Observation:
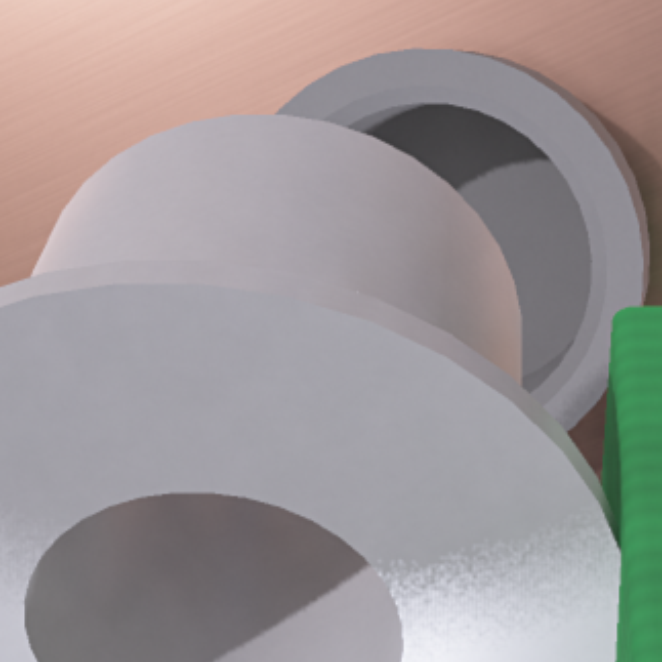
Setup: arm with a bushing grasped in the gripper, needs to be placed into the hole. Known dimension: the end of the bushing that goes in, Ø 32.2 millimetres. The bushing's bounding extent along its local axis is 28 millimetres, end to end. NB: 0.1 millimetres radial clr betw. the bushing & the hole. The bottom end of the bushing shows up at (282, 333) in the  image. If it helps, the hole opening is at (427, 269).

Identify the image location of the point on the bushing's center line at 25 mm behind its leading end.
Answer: (225, 591)
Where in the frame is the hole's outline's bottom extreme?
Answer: (429, 428)
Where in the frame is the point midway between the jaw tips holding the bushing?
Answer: (250, 416)
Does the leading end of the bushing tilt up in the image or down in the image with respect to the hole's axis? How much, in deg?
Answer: up, 24°
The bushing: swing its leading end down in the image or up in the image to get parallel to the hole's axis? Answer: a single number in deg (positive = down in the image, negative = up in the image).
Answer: 24
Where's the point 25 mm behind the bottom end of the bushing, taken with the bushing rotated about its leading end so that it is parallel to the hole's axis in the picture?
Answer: (144, 412)
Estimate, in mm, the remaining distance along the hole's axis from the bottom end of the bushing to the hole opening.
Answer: Unclear from nearly end-on: about 42 to 58 mm. A side view would settle it.
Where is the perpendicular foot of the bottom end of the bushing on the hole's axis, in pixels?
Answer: (283, 361)
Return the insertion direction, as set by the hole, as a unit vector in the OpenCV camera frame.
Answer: [0.13, -0.21, 0.97]
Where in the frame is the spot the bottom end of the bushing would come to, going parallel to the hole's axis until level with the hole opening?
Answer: (426, 250)
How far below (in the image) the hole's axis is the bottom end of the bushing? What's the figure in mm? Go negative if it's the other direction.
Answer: -2
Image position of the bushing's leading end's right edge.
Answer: (521, 322)
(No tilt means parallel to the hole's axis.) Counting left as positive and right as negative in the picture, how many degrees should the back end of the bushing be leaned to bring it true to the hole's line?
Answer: 7°
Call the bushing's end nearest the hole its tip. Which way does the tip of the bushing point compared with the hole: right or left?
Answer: Left
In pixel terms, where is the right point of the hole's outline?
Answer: (590, 272)
